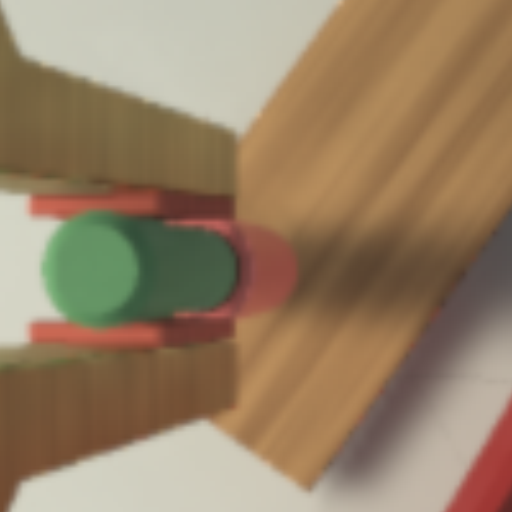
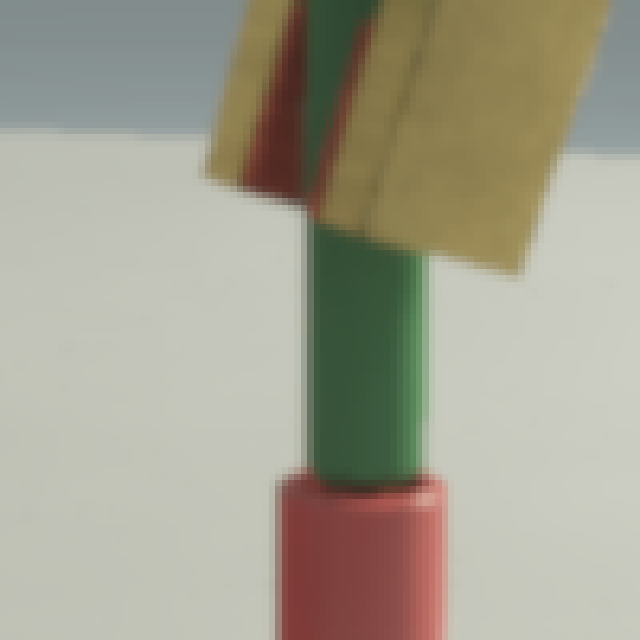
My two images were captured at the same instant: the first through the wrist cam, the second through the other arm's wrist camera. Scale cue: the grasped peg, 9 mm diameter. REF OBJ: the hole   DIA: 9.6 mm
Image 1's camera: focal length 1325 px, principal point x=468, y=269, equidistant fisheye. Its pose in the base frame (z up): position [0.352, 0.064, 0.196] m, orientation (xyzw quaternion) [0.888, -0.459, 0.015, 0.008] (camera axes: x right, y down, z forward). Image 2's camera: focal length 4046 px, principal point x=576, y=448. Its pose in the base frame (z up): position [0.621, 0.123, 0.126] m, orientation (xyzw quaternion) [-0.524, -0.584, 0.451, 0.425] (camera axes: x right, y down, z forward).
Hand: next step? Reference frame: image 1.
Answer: It's lined up and straight, so guide it straight in.
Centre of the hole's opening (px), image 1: x=197, y=270
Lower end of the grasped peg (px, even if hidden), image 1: x=196, y=269
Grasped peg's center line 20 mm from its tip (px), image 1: x=160, y=269
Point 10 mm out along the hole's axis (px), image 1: x=181, y=270
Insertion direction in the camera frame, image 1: [-0.03, 0.00, 1.00]
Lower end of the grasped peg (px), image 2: x=364, y=480
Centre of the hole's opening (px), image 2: x=362, y=481
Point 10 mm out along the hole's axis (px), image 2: x=364, y=347
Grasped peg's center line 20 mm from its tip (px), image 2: x=367, y=209
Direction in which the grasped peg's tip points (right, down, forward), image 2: [-0.02, 0.97, 0.23]
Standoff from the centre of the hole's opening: 0.2 mm
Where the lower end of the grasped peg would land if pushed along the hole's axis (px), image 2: x=364, y=482
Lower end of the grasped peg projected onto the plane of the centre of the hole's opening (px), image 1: x=196, y=269
